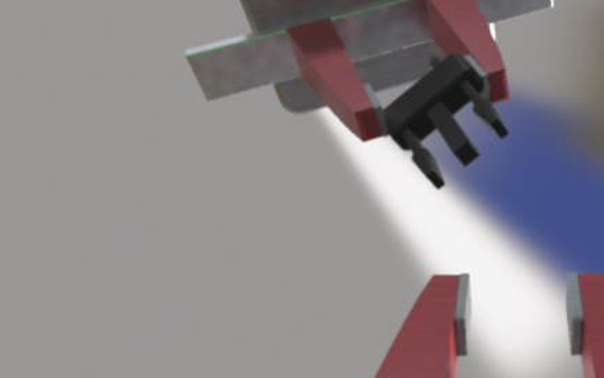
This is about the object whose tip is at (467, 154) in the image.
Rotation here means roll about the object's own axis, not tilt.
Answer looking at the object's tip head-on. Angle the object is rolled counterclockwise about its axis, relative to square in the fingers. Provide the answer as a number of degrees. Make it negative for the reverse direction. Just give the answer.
25
